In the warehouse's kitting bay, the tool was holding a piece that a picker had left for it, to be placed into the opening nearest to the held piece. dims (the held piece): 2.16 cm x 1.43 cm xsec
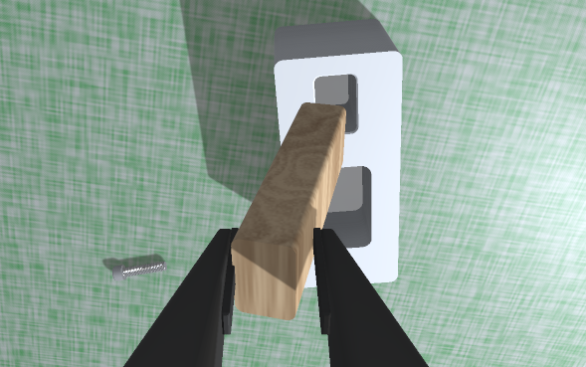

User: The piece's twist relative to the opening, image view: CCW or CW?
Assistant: CW
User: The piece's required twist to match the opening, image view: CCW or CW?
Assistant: CCW
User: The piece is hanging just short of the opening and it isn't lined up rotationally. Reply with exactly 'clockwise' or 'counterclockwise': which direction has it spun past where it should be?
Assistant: clockwise
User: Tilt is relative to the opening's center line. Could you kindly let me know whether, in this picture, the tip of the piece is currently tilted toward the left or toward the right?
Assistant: The tip is tilted toward the right.
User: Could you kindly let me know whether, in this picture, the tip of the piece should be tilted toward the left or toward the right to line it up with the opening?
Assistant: The tip should be tilted toward the left.
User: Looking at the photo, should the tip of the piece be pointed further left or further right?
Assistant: It should be pointed further left.
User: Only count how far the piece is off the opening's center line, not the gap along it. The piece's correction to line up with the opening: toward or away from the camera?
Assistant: Away
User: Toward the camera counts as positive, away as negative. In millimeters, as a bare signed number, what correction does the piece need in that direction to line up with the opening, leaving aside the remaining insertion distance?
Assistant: -1.6
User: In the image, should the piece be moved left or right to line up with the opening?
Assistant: Right
